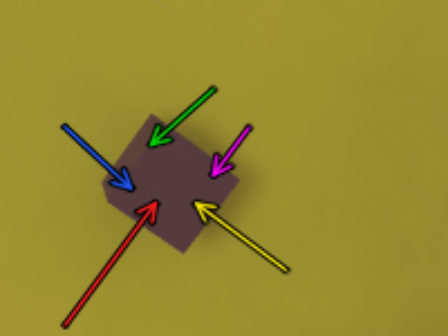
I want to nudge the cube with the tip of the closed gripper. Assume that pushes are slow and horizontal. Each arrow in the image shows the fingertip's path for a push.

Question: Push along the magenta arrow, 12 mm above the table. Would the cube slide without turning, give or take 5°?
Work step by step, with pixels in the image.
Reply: The push goes from (249, 127) to (213, 174).
In the image, it goes mostly down.
The center of mass is at (167, 180).
The push's line passes right of the center of mass.
Pushing down, right of the center of mass, turns it clockwise.
Answer: No.
